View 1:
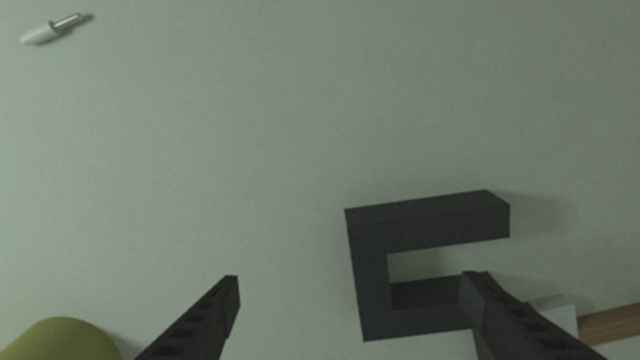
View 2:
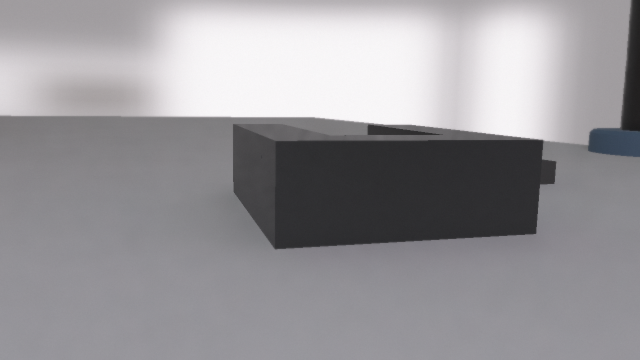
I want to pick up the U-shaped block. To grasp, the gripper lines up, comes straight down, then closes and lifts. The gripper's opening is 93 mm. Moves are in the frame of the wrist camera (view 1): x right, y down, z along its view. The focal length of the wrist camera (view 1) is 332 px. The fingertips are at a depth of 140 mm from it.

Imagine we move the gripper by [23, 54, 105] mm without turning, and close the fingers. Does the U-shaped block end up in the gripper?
No

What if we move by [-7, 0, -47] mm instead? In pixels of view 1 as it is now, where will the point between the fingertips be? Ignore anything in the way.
[340, 342]

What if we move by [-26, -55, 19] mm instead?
[291, 161]

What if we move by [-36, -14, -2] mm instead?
[263, 254]

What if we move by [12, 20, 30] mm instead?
[367, 307]

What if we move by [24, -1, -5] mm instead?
[409, 290]

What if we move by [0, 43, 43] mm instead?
[342, 340]

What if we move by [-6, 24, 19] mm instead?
[333, 325]

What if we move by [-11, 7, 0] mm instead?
[322, 304]
